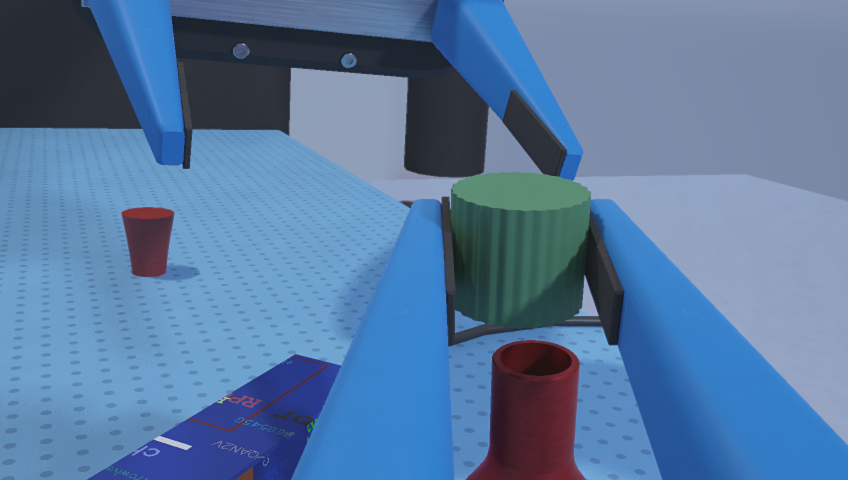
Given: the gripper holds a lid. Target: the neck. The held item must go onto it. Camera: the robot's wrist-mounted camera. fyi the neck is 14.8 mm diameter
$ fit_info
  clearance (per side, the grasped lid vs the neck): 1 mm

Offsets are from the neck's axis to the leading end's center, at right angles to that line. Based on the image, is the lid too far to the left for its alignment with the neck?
Yes
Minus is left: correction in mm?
3.9 mm
